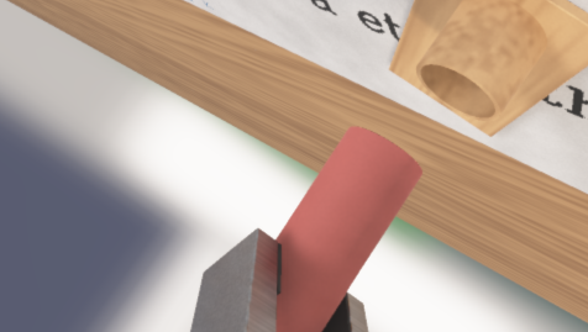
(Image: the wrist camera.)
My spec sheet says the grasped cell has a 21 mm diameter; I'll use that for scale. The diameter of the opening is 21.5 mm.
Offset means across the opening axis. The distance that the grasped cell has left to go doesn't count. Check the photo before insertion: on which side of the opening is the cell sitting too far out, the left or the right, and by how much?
The left, 6.1 mm

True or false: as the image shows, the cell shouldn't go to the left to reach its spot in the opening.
True

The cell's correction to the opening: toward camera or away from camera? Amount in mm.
Away from camera, 4.1 mm.

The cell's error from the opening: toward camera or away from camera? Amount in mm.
Toward camera, 4.1 mm.

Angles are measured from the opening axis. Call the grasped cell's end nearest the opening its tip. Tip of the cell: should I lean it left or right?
Right.

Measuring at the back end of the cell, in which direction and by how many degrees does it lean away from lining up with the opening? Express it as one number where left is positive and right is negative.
-2°

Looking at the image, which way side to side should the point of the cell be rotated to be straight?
Right
